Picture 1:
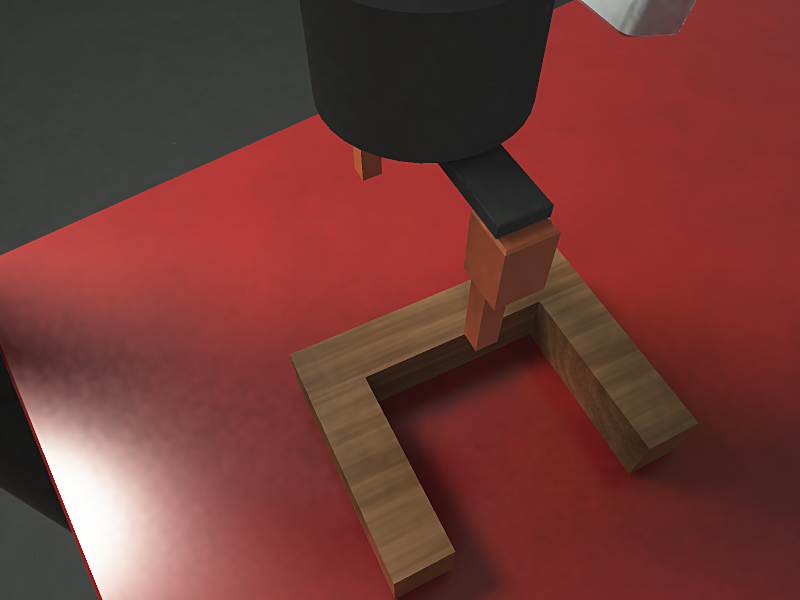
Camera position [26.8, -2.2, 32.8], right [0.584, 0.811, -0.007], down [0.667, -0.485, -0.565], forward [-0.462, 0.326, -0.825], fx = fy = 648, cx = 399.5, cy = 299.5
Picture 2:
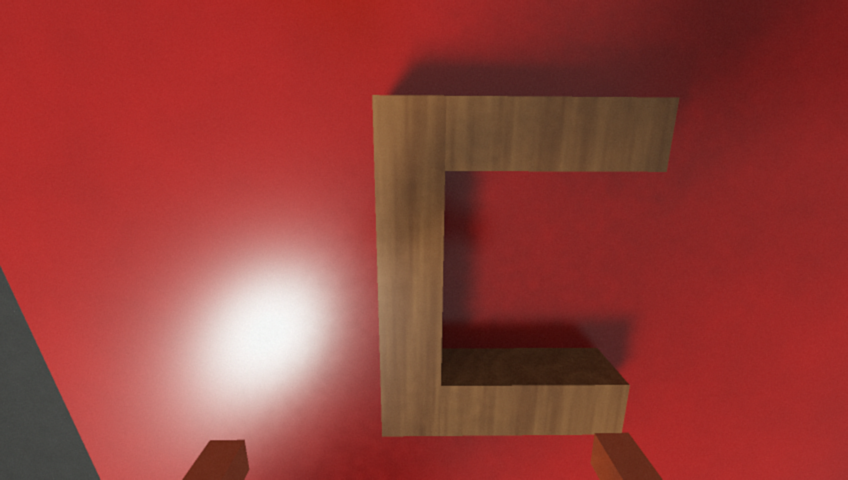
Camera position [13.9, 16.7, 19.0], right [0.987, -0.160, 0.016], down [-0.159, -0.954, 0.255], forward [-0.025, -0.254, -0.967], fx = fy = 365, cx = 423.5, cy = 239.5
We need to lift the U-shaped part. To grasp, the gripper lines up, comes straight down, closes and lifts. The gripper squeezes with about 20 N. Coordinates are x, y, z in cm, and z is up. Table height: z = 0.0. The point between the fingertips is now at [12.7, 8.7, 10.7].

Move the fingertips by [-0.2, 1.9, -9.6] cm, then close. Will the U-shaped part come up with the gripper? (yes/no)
yes

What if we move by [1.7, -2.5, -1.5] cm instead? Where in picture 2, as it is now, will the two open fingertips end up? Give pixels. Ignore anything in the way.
[342, 468] and [625, 463]

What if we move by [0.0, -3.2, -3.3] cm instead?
[311, 447] and [555, 443]
